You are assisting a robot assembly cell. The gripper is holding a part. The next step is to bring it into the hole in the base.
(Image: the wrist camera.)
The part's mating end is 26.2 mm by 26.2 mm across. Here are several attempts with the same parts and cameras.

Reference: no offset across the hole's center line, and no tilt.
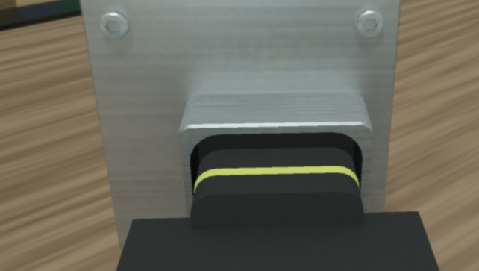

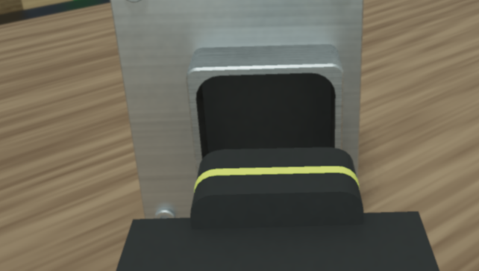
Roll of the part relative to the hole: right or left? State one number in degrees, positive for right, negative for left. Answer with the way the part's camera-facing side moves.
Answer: +1
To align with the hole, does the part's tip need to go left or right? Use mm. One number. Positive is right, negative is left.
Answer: -2
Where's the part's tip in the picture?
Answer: x=277, y=208
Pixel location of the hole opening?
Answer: x=267, y=135
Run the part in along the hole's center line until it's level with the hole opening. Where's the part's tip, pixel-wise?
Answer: x=276, y=130

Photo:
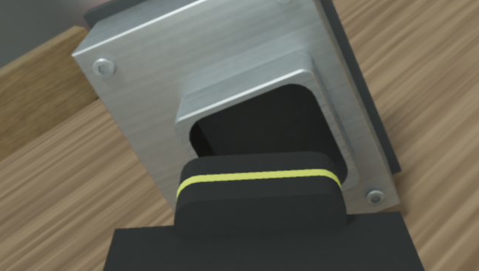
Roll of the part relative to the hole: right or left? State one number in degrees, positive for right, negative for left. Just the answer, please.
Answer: +23
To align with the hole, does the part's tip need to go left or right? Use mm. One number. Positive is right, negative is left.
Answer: +2
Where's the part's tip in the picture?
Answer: x=259, y=214
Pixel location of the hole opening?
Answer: x=270, y=155
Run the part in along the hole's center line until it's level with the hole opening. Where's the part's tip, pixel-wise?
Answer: x=262, y=133

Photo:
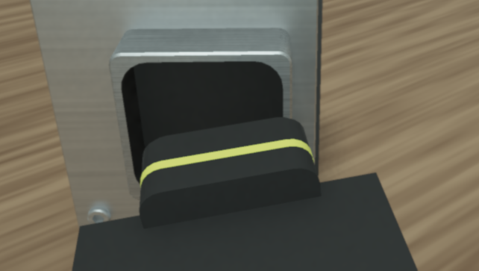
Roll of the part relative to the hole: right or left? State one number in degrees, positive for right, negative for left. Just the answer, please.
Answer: -5
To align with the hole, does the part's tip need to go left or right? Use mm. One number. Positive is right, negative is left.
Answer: -6
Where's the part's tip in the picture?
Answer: x=232, y=183
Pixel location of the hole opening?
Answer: x=206, y=131
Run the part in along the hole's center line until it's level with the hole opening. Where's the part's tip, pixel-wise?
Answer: x=237, y=135

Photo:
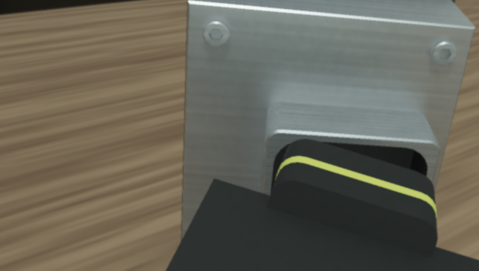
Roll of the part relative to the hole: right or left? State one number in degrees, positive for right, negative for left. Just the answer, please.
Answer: +8
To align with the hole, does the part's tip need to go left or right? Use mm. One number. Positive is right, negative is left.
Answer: 0
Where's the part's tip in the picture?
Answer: x=344, y=212
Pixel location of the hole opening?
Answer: x=344, y=208
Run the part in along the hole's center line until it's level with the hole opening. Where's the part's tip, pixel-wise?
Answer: x=339, y=181

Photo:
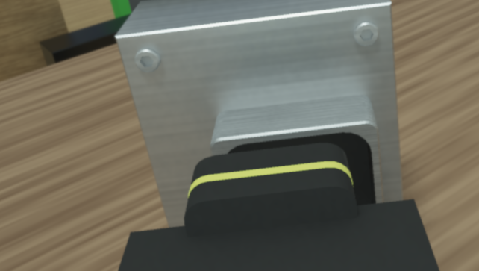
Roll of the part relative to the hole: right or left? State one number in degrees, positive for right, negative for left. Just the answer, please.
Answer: +1
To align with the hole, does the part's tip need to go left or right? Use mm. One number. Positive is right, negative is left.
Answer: +5
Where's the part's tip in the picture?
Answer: x=277, y=208
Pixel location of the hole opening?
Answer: x=302, y=200
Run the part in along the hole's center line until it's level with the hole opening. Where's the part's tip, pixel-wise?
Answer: x=278, y=165

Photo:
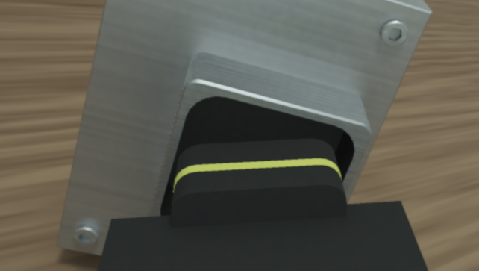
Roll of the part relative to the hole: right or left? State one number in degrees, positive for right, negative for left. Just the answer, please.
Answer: -18
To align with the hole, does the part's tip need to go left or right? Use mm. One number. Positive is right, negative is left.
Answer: 0
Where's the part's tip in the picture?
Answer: x=258, y=200
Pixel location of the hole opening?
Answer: x=256, y=182
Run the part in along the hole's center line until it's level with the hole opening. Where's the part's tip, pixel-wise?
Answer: x=258, y=193

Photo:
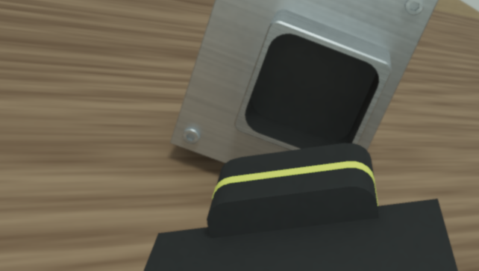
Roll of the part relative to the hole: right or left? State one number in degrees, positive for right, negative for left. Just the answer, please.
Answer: -30
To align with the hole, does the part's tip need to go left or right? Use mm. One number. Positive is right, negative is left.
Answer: -3
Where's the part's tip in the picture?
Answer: x=304, y=209
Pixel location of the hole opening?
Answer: x=310, y=98
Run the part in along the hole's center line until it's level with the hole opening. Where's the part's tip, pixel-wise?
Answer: x=322, y=94
